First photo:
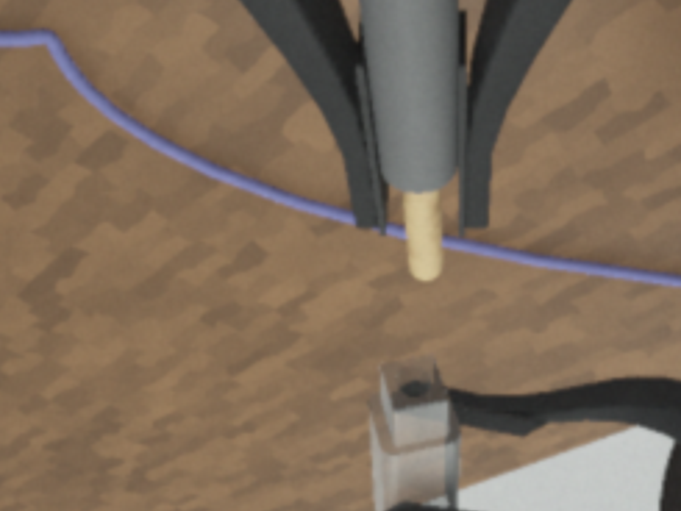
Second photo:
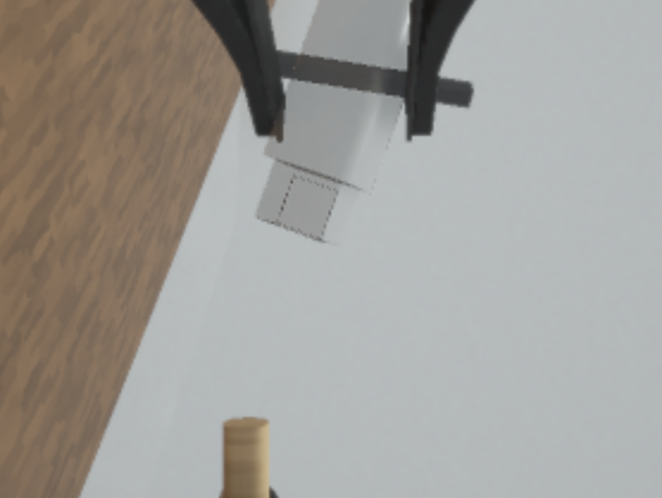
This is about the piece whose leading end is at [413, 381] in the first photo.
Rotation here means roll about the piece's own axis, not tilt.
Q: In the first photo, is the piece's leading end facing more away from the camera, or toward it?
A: Toward

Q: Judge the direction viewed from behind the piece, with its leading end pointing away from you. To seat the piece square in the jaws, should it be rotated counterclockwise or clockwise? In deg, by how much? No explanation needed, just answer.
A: 16° counterclockwise

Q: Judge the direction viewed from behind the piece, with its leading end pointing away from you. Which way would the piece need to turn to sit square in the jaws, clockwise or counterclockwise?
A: Counterclockwise

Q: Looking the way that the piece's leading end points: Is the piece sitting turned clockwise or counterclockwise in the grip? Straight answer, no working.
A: Clockwise
